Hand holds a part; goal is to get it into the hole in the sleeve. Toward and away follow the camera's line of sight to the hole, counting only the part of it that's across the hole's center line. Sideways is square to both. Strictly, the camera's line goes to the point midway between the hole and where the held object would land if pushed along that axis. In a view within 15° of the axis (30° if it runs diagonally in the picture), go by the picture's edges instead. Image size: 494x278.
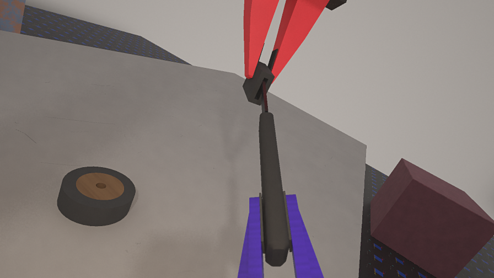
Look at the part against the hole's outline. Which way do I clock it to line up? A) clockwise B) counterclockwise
A
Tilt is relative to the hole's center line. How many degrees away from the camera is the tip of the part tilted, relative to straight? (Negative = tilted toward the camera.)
-3°
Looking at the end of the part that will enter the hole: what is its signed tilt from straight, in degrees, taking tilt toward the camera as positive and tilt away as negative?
3°
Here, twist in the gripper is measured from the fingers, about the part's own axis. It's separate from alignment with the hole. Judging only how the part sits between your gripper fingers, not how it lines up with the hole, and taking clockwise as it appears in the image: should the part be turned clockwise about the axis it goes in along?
No
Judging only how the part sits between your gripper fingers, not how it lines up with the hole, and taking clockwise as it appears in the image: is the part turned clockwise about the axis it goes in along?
Yes
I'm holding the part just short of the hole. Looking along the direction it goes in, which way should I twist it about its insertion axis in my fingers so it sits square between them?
Counterclockwise
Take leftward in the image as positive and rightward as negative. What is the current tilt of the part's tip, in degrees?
-11°
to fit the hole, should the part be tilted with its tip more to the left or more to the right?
left
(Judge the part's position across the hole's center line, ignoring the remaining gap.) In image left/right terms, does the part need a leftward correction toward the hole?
Yes
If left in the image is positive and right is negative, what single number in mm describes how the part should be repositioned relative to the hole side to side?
+2 mm
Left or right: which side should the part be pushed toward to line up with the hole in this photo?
left
